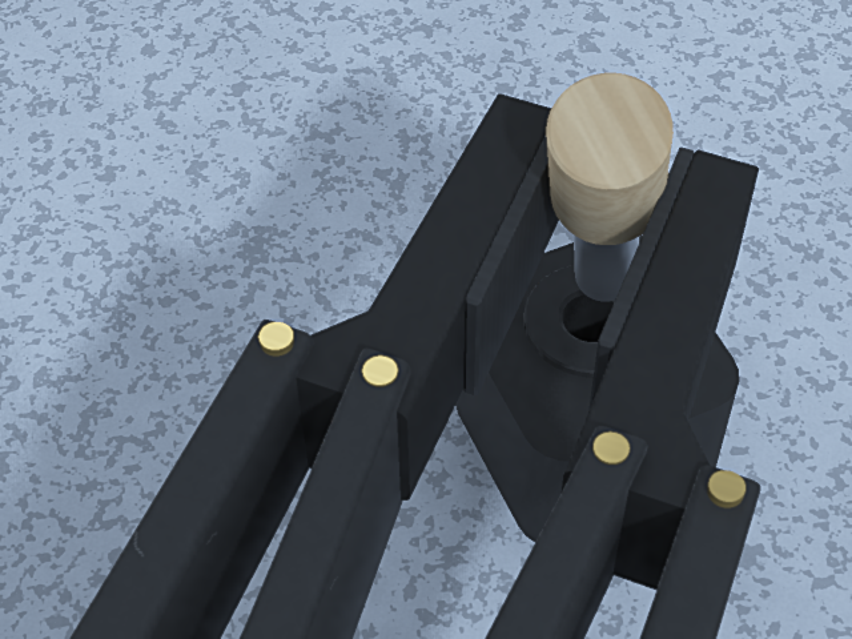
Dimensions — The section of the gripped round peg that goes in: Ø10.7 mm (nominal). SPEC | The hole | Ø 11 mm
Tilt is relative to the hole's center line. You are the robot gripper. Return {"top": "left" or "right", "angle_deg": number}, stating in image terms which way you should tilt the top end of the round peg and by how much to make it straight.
{"top": "right", "angle_deg": 2}

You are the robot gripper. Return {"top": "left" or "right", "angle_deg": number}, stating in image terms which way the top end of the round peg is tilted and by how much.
{"top": "left", "angle_deg": 2}

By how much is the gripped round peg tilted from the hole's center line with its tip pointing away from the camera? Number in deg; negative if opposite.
+21

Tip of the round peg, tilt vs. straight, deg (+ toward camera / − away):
-21°

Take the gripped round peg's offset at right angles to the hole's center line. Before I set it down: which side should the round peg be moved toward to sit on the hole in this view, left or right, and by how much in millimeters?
Left, 1.2 millimeters

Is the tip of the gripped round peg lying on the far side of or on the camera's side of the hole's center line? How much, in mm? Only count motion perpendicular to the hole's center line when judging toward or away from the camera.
Camera's side, 0.2 mm
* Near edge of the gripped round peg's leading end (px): (601,301)
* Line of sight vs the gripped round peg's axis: 18°
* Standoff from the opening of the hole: 13.4 mm
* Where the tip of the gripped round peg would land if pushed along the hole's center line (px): (599,317)
